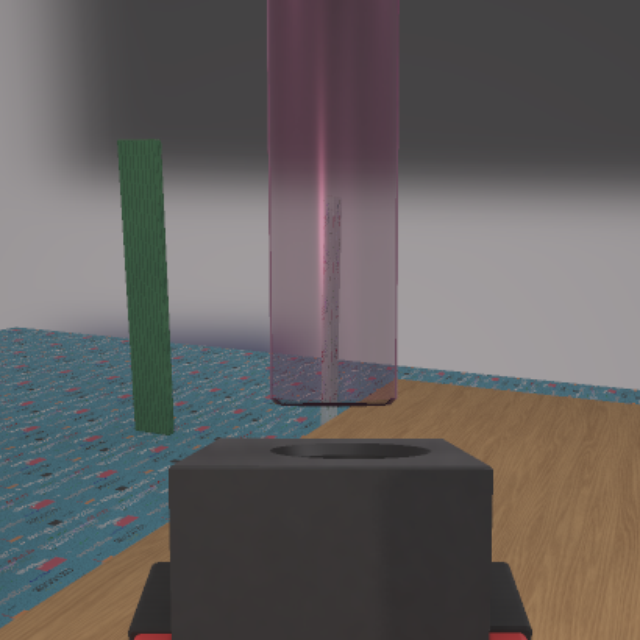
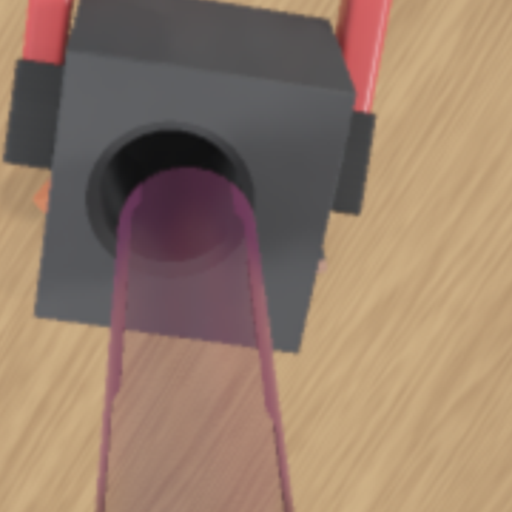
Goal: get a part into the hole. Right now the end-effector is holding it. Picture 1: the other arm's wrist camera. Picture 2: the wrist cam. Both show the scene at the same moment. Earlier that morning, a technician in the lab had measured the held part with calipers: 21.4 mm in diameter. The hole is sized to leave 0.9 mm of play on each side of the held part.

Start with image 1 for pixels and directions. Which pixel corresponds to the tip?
(333, 404)
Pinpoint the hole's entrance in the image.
(350, 450)
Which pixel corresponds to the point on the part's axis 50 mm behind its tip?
(333, 98)
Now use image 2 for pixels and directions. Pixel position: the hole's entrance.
(170, 201)
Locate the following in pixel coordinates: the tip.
(187, 229)
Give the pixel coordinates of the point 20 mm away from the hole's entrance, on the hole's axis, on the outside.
(169, 253)
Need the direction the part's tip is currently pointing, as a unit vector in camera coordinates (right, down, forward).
[-0.02, -0.45, 0.89]
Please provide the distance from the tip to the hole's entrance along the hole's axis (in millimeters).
7.7 mm
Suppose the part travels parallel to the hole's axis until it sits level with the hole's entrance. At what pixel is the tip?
(186, 210)
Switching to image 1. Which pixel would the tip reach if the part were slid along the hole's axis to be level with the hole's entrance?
(333, 449)
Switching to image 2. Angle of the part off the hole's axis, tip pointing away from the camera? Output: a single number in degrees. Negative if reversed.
-0.4
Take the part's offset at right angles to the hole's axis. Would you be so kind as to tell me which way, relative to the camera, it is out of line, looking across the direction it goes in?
Away from the camera
